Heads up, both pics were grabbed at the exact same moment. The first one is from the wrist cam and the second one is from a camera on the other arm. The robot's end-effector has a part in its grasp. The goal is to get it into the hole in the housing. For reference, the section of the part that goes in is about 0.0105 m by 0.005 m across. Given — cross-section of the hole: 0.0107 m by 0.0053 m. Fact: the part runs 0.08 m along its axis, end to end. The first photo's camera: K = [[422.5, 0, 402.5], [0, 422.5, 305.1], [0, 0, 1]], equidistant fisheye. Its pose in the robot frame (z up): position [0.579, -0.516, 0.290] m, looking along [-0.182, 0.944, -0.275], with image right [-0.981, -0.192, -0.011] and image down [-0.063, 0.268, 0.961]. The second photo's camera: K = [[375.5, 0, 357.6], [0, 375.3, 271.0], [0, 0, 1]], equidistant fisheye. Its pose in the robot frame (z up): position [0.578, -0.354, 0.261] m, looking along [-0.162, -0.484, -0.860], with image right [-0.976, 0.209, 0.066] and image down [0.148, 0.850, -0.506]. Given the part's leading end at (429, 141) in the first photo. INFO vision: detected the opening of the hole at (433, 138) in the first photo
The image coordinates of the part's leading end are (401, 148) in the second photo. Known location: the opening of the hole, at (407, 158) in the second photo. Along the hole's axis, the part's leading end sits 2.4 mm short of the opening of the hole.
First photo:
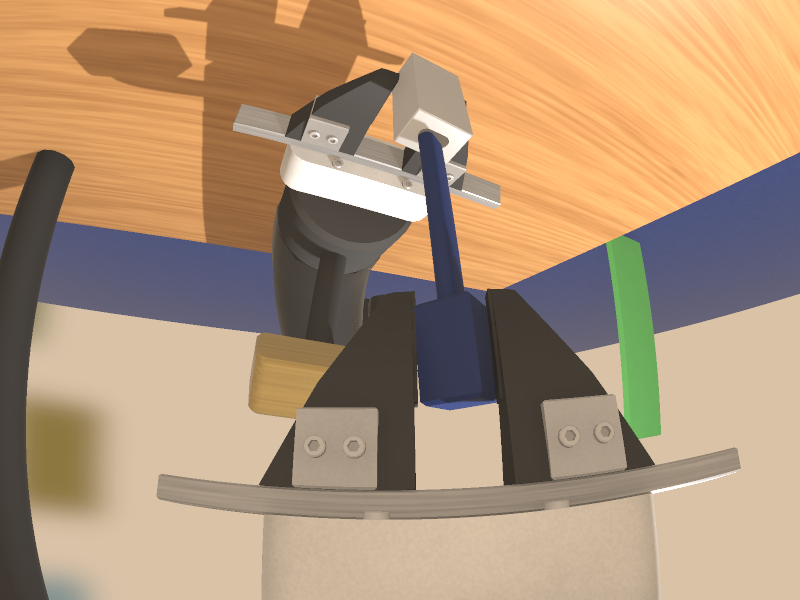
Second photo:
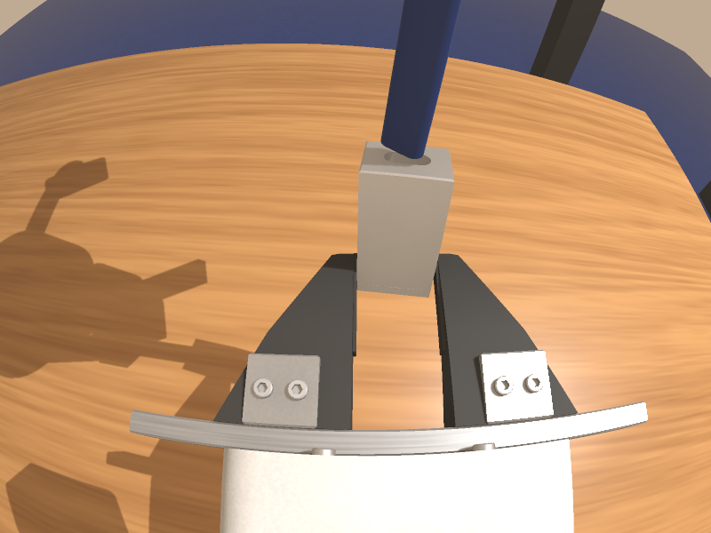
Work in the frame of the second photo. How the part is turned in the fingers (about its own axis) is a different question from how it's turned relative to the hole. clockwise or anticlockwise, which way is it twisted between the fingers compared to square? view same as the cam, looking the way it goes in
anticlockwise
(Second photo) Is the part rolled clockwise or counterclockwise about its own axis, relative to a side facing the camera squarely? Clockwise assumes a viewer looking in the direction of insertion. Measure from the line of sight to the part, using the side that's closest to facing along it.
Clockwise
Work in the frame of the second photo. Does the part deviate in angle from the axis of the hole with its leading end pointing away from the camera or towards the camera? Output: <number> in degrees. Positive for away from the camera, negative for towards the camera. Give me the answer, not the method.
5
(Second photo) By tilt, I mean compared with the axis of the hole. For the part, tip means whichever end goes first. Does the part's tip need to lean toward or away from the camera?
It needs to lean toward the camera.
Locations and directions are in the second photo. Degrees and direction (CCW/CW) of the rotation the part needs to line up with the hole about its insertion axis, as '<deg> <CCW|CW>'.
29 CCW
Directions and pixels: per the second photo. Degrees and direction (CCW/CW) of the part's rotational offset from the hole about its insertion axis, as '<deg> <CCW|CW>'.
29 CW
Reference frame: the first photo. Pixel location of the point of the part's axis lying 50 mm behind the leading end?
(450, 286)
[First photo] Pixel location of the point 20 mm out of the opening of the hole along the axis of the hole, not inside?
(439, 181)
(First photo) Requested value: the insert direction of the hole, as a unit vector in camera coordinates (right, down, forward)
[-0.03, -0.87, 0.49]
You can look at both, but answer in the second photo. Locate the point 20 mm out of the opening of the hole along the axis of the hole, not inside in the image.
(415, 74)
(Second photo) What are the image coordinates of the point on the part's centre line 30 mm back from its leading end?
(428, 19)
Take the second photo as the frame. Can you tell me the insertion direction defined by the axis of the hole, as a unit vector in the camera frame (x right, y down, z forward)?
[-0.02, 0.69, 0.72]
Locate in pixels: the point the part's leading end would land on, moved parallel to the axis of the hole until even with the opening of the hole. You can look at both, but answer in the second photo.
(400, 157)
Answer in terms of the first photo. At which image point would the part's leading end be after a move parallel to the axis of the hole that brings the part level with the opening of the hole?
(429, 136)
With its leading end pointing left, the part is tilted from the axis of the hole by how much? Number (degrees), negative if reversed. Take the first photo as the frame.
1
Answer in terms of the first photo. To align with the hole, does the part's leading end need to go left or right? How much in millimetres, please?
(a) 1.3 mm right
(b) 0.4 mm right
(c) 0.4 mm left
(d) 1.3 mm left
a
